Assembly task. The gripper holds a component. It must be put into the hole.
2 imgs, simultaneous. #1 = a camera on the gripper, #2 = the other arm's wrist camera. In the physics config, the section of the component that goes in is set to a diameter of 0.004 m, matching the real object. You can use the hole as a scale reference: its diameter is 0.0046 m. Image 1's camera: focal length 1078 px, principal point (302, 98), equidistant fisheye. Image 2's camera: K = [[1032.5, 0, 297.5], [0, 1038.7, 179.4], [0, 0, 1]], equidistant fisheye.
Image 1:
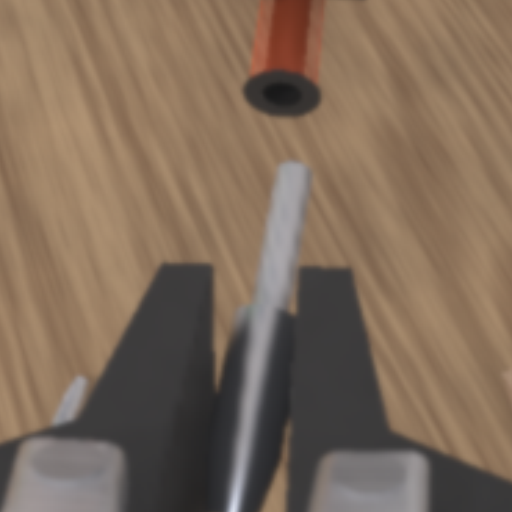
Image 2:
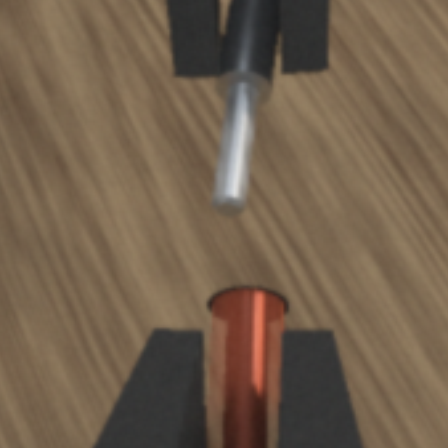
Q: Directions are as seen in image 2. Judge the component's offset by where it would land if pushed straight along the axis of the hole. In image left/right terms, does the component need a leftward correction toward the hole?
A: No

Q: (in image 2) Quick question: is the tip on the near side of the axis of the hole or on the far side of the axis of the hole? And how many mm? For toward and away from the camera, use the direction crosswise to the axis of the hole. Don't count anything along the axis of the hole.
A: Near side, 1.9 mm

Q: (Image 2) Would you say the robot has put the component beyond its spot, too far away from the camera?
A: No

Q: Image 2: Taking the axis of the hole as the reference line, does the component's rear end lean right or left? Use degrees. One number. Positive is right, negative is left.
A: +4

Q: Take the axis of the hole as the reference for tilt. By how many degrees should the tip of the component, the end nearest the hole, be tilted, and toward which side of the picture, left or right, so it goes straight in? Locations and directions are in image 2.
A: 4° to the right
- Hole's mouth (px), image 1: (282, 94)
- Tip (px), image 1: (295, 167)
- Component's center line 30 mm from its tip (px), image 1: (247, 434)
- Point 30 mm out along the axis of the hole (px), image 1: (254, 334)
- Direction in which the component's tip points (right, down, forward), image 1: [0.15, -0.80, 0.58]
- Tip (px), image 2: (227, 210)
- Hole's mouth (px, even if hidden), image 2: (248, 306)
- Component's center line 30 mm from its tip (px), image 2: (253, 21)
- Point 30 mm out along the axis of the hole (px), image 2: (254, 94)
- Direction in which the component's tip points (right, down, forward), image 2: [-0.07, 0.81, -0.58]
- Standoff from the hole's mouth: 11.2 mm
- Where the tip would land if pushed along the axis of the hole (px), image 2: (224, 297)
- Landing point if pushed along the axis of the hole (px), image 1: (304, 84)

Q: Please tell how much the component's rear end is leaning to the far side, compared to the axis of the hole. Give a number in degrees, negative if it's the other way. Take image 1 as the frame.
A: +1

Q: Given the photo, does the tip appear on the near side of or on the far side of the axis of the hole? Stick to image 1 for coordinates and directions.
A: Near side
